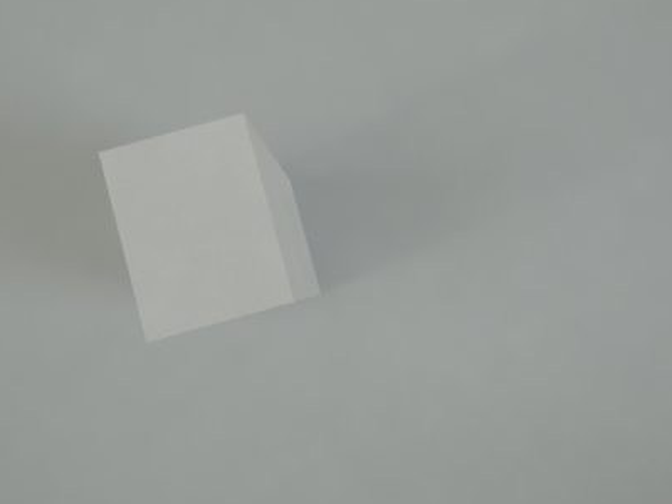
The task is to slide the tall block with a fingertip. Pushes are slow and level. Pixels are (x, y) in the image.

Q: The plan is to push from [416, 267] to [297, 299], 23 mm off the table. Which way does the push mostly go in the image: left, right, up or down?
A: left

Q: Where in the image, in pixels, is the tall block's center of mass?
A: [236, 240]

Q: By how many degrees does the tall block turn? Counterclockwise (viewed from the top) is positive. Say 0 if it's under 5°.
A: -16
